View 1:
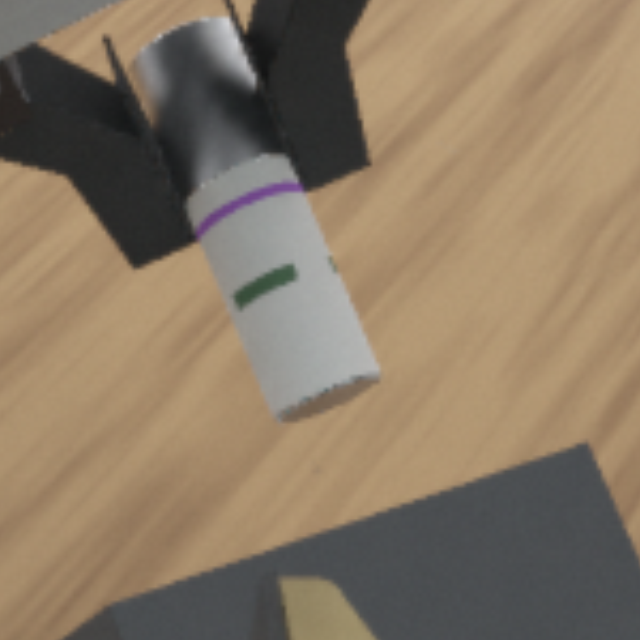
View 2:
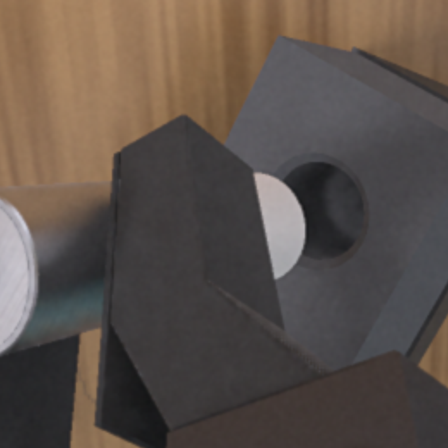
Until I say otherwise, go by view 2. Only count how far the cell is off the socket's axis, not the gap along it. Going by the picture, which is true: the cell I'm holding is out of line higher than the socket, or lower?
lower
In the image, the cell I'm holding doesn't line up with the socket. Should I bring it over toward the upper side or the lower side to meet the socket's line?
upper
